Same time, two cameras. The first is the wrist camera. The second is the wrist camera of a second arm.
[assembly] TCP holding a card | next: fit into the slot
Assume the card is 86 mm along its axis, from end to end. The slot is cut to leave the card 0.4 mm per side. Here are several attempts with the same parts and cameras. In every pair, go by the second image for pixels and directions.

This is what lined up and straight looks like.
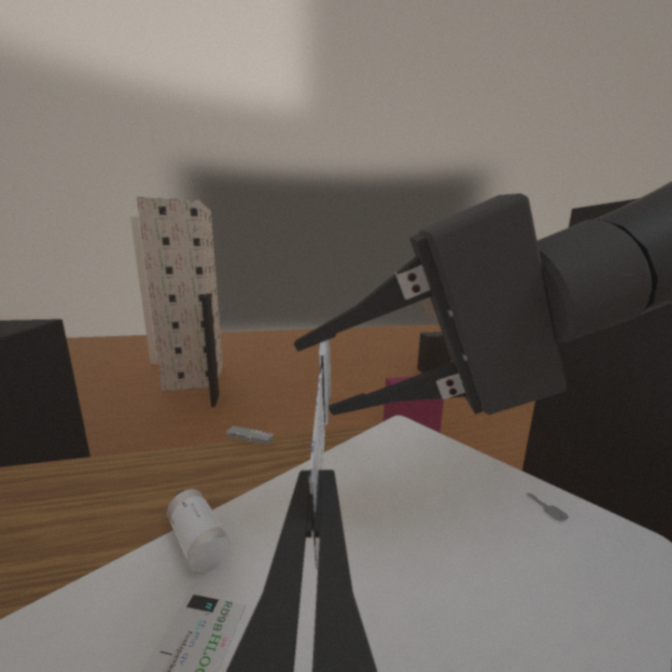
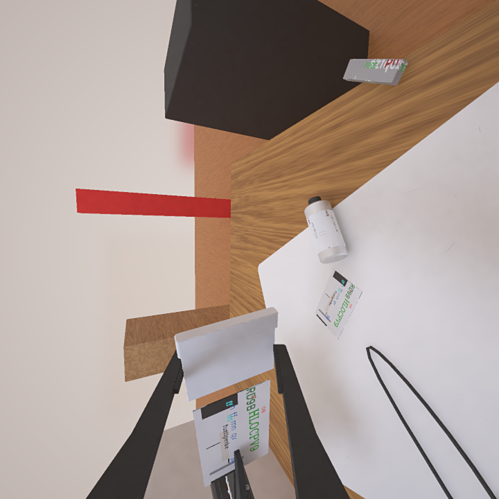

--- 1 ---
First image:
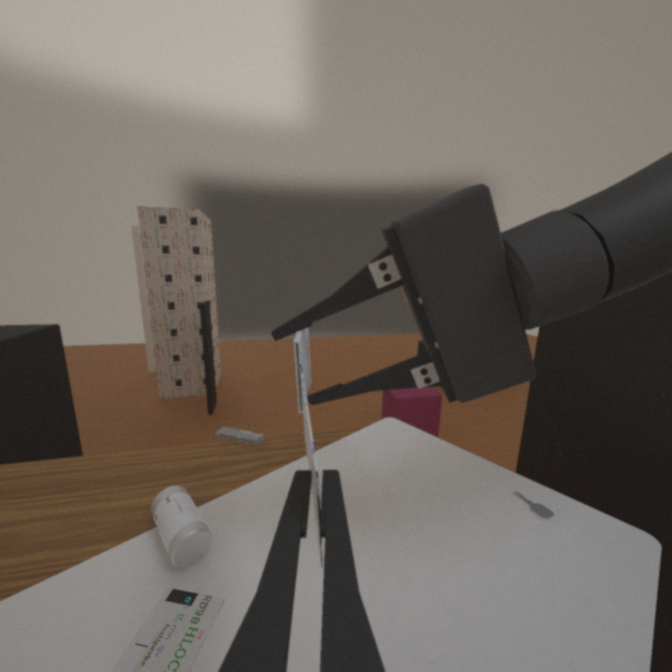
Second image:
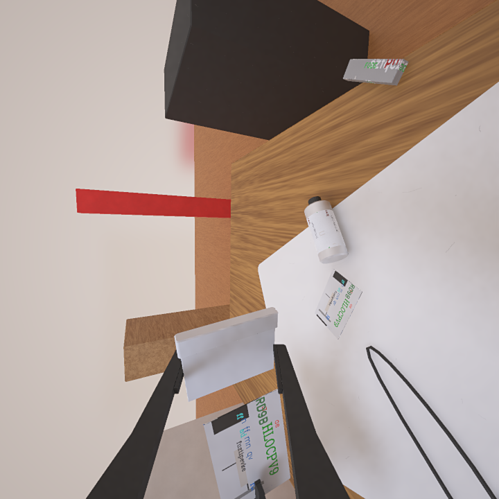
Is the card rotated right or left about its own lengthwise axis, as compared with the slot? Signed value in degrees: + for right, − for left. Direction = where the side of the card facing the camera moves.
0
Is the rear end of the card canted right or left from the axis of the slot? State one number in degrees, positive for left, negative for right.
-6
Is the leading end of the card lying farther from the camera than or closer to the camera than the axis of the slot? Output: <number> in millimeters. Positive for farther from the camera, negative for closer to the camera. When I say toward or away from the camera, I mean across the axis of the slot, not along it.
-3
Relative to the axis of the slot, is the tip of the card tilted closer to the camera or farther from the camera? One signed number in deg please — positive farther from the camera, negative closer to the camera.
+9
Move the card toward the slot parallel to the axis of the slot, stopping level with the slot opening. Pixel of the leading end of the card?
(242, 384)
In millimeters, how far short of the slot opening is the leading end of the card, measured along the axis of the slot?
19 mm

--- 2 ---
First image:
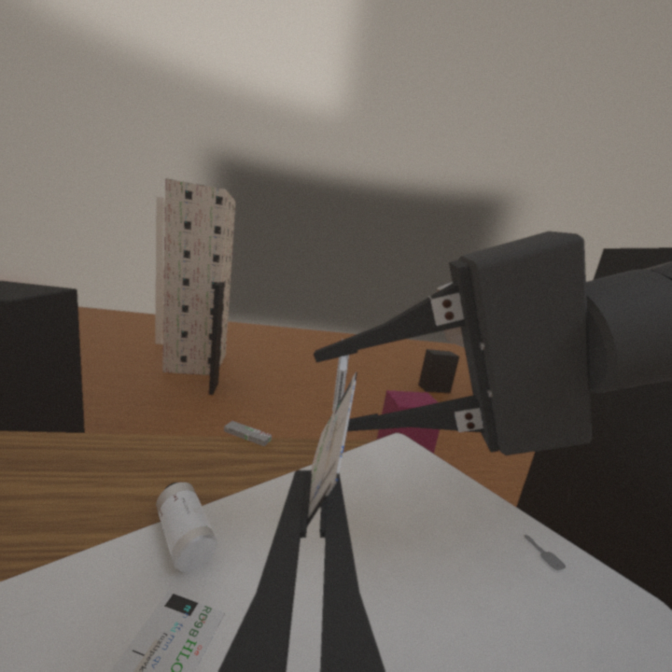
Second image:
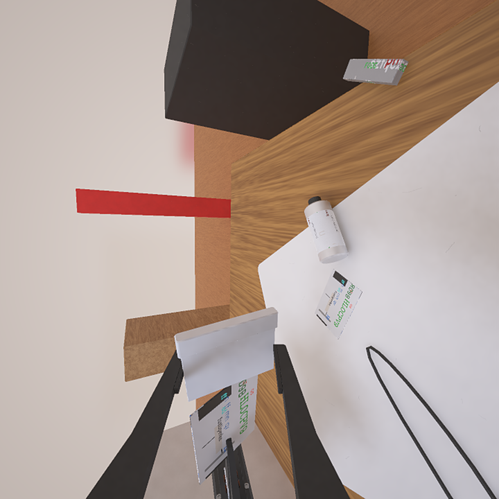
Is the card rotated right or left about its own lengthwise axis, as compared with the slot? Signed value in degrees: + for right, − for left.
+19
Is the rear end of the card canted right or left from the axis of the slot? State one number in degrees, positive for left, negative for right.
+2
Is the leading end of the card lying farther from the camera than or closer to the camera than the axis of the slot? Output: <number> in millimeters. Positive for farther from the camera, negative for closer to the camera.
-1
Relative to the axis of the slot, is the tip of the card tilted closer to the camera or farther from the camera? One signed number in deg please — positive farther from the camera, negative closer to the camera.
-4
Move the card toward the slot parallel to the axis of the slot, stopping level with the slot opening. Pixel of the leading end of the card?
(227, 384)
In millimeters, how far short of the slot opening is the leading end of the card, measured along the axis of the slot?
2 mm

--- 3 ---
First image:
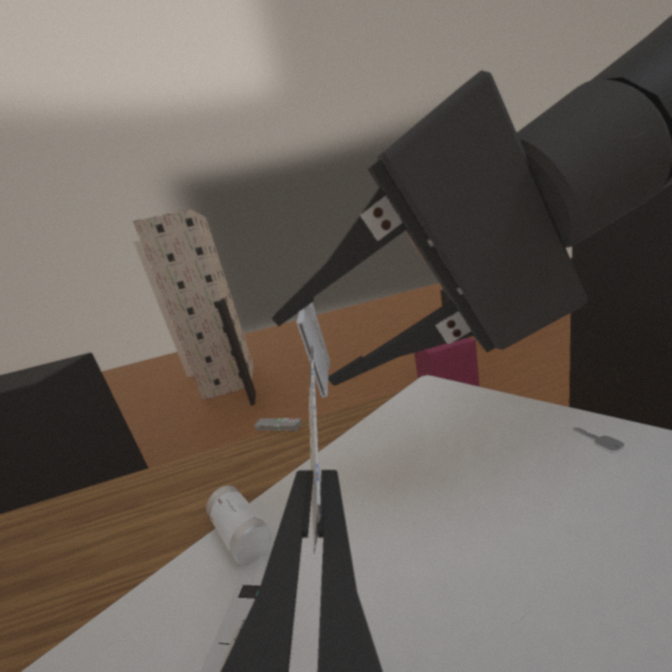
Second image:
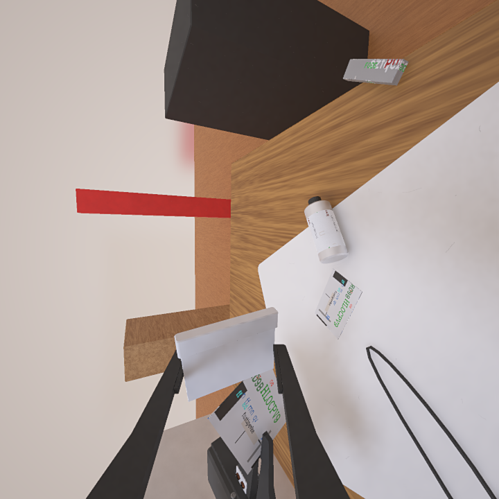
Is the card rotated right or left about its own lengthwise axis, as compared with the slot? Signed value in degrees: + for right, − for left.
+18
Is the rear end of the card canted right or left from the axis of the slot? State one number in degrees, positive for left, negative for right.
-16
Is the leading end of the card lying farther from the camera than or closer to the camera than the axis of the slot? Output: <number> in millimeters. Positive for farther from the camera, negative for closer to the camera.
+4
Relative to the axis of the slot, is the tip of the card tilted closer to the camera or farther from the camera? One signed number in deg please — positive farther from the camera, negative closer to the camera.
-5
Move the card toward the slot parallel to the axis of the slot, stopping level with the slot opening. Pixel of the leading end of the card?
(239, 375)
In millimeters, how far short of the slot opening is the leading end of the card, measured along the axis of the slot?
8 mm

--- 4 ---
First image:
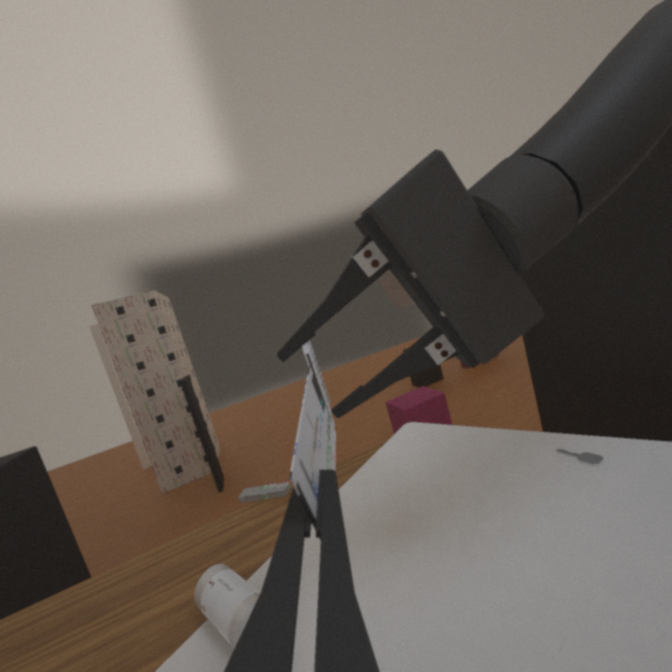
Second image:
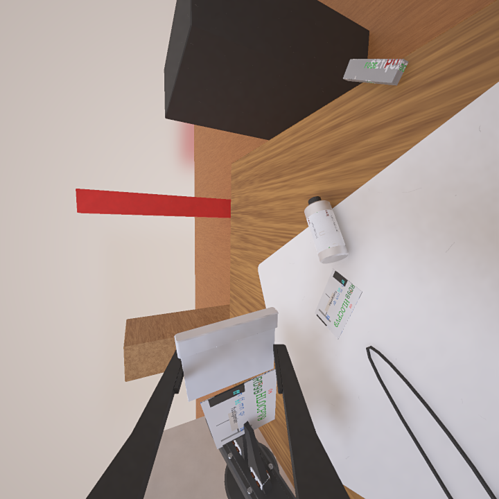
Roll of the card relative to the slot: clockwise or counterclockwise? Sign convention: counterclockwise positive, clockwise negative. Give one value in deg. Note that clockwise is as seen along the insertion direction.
+1
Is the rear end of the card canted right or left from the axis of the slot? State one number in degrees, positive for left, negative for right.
-3
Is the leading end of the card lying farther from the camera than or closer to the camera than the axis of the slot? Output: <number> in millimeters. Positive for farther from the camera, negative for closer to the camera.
+2
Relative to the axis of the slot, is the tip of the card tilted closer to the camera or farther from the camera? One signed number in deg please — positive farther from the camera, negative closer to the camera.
-12
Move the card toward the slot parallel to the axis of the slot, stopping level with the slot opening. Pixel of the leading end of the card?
(240, 378)
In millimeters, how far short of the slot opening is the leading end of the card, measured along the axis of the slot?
5 mm
